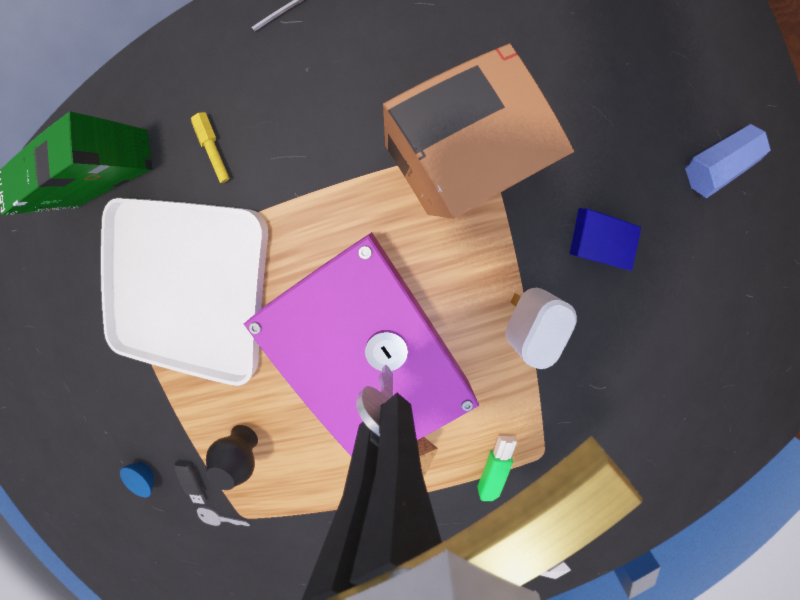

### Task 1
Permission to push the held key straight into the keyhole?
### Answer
No. Twist the held key 12.4° clockwise, as seen from its tail end. Then slide it straight in.
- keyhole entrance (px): [386, 352]
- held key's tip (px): [385, 367]
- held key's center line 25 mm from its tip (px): [384, 394]
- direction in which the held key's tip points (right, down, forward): [0.01, -0.26, 0.97]
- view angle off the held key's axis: 25.2°
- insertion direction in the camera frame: [-0.01, -0.26, 0.97]
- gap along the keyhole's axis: 17.1 mm
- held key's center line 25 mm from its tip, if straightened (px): [385, 394]
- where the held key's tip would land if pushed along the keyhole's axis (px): [386, 352]
